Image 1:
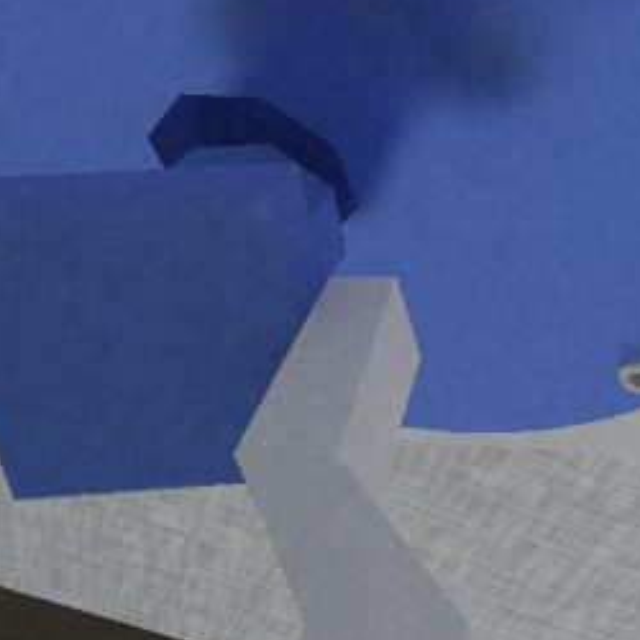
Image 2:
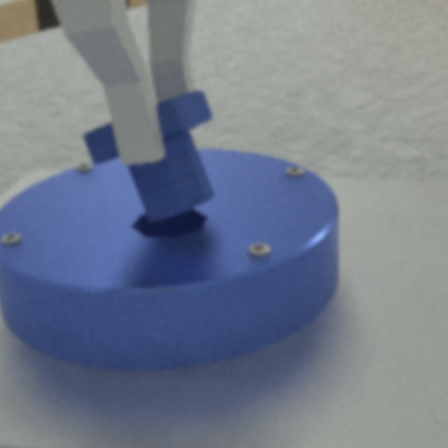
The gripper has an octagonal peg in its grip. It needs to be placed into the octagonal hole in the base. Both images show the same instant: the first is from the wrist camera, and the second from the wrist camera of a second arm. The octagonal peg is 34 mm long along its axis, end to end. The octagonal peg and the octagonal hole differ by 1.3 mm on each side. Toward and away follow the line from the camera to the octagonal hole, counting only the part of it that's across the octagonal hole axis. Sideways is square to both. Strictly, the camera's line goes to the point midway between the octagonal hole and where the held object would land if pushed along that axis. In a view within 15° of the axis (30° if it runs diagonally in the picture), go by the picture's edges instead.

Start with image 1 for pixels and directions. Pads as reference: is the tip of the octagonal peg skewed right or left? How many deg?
6° left
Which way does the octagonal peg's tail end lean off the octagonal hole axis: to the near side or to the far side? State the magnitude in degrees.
23° to the near side
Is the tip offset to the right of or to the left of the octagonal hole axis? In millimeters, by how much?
3.1 mm right
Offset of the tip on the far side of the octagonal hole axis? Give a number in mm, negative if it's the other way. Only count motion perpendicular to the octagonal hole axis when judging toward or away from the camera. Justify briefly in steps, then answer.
Image 1: tip at [252, 226], octagonal hole at [255, 172]
Image 2: tip at [182, 208], octagonal hole at [169, 222]
Let g be the gap along the axis, d the offset away from image 1's camera, and s the offset to the right in image 1
s ≈ 3.1 mm
In image 1 it looks 5.8 mm out along the axis: 0.77 g + 0.64 d - 0.01 s = 5.8
In image 2 it looks 3.8 mm out along the axis: 0.92 g - 0.34 d + 0.2 s = 3.8
Solving: g = 4.7 mm, d = 3.4 mm
Answer: +3.4
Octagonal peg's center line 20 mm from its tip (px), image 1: [186, 297]
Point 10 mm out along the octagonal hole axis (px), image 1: [217, 228]
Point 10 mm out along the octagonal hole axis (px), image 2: [166, 193]
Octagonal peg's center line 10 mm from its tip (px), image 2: [170, 179]
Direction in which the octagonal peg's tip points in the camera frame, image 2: [0.36, 0.92, 0.15]
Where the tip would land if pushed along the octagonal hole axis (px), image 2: [183, 222]
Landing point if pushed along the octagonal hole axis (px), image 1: [269, 200]
